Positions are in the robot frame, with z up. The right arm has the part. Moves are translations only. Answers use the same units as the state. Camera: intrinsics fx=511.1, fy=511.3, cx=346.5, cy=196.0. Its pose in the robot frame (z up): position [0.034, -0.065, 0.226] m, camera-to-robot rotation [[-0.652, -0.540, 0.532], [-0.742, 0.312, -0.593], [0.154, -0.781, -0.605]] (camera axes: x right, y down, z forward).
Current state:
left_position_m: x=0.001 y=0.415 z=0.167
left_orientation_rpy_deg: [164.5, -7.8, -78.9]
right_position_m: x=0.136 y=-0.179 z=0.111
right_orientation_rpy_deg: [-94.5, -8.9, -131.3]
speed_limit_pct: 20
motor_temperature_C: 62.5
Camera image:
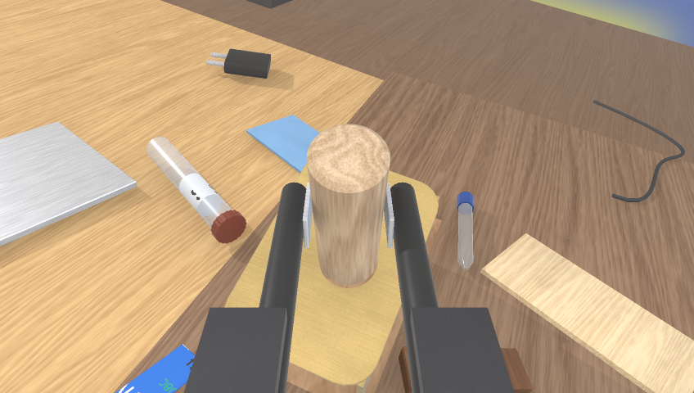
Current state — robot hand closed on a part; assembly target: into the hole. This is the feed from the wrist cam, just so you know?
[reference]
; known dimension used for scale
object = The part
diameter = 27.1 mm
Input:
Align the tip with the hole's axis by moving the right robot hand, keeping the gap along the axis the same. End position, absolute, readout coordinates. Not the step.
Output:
x=0.138 y=-0.181 z=0.112
